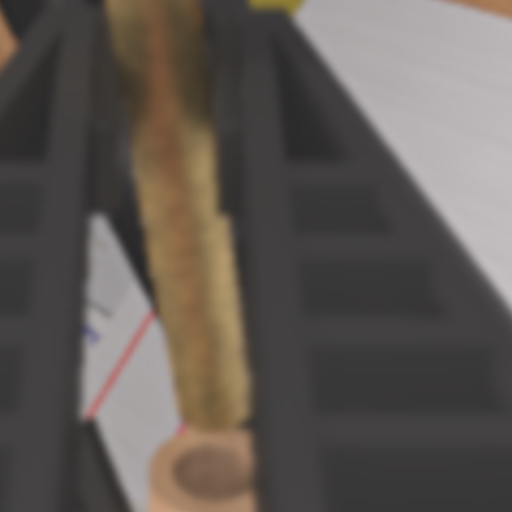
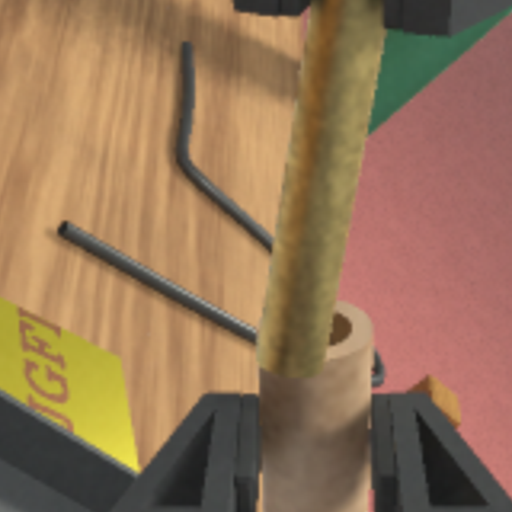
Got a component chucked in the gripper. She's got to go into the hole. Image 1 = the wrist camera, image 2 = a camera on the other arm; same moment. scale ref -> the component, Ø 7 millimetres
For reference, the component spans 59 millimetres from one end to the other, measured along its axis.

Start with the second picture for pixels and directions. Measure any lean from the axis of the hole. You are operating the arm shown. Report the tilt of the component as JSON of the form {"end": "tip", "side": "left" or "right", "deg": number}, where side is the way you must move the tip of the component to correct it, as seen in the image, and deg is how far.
{"end": "tip", "side": "right", "deg": 10}
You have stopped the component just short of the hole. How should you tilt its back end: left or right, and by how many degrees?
Left, 10°
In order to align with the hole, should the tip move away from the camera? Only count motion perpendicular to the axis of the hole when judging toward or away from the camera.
Yes
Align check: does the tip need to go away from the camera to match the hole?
Yes
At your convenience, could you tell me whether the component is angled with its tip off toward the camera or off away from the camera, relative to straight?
Toward
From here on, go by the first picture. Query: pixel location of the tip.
(212, 404)
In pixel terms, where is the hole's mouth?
(215, 471)
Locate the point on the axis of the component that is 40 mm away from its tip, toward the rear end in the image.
(165, 84)
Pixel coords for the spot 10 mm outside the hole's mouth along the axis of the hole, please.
(217, 385)
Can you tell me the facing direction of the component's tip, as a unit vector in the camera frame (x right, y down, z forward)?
[0.10, 0.72, 0.68]
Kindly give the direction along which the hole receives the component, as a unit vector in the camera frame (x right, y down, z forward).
[-0.01, 0.84, 0.54]
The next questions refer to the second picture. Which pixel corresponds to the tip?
(289, 362)
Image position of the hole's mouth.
(314, 327)
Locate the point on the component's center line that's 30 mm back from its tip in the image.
(340, 65)
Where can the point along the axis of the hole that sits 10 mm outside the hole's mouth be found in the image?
(314, 244)
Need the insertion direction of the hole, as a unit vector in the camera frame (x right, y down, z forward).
[0.00, 0.79, 0.62]
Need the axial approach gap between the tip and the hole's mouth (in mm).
0.9 mm
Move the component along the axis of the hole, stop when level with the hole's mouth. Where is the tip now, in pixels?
(289, 369)
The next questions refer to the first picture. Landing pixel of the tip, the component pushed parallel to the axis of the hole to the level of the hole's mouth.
(212, 411)
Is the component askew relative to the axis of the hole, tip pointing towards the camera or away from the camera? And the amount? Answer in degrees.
Away, 11°
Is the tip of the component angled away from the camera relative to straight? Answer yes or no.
yes
